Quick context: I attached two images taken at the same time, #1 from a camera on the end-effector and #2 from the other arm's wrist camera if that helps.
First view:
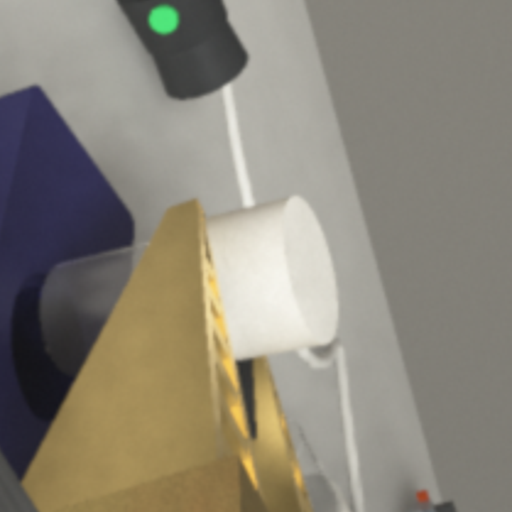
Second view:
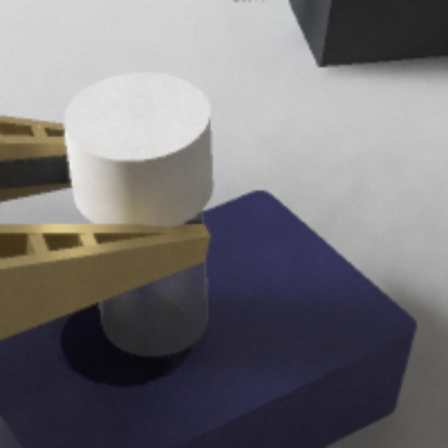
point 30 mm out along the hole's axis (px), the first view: (220, 304)
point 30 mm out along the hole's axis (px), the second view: (126, 200)
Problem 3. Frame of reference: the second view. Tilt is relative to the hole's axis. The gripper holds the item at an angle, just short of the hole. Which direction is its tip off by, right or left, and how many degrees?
Right, 6 degrees
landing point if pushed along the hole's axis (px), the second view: (154, 326)
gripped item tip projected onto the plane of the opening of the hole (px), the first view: (60, 321)
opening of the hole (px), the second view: (120, 333)
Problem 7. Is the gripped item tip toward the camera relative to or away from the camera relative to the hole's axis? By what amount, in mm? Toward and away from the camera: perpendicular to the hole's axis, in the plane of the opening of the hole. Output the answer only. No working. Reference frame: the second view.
away, 2.3 mm
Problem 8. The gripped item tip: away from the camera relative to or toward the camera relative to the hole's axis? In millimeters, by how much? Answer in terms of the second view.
away, 2.3 mm
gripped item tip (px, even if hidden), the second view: (155, 320)
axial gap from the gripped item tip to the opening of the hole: 1.3 mm
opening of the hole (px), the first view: (50, 349)
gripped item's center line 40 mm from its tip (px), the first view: (284, 273)
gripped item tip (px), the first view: (67, 319)
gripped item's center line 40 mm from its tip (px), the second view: (138, 138)
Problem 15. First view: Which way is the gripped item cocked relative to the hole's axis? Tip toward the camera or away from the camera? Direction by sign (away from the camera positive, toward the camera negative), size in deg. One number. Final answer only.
6
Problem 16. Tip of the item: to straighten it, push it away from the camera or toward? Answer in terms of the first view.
Toward
